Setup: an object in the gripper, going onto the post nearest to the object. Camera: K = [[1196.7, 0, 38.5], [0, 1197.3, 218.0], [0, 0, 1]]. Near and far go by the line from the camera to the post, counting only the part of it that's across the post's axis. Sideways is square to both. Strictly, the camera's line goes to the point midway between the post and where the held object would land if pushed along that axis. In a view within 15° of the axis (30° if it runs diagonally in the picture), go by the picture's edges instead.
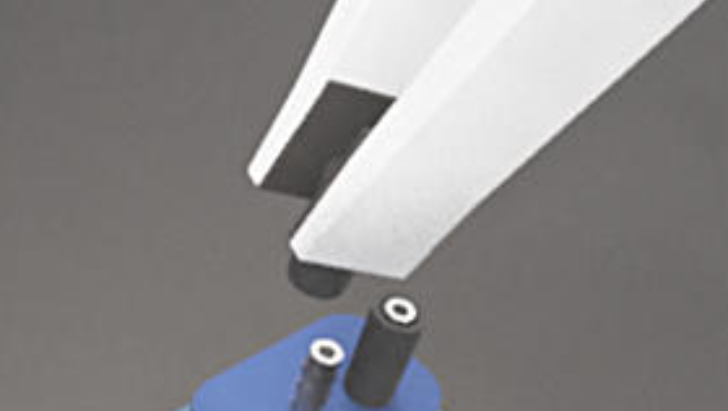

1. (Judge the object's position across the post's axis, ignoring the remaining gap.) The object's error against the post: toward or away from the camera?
Toward
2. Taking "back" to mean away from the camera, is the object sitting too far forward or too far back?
too far forward
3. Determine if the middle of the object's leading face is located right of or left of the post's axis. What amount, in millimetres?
Left, 6 mm
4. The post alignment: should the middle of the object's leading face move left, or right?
Right
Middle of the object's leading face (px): (317, 276)
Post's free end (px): (326, 351)
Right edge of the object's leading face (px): (347, 288)
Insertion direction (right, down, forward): [-0.07, 0.73, 0.68]
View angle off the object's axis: 44°
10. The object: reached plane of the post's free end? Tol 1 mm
No
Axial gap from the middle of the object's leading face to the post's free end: 21 mm
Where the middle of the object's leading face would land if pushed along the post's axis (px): (292, 350)
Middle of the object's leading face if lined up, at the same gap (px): (354, 277)
